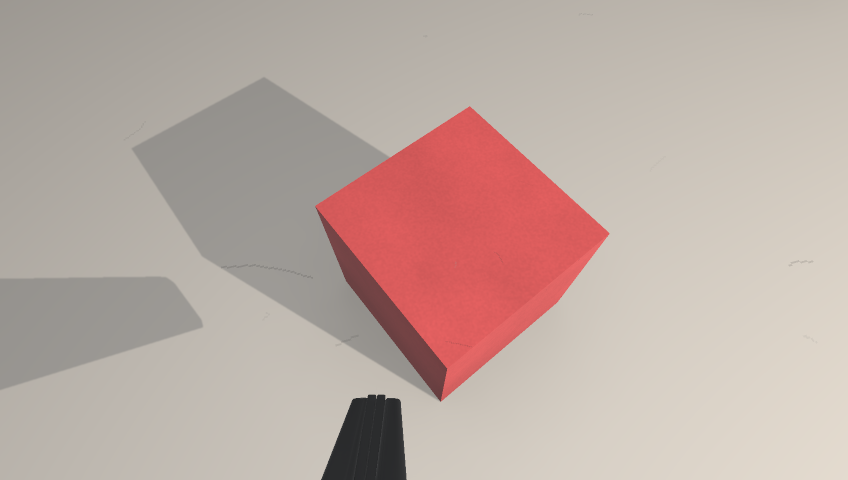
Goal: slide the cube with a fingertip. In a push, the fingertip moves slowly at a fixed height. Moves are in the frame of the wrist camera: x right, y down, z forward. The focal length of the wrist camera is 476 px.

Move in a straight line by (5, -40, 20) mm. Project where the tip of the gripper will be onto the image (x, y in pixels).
(402, 237)

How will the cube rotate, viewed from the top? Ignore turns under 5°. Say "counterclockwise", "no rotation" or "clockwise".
clockwise
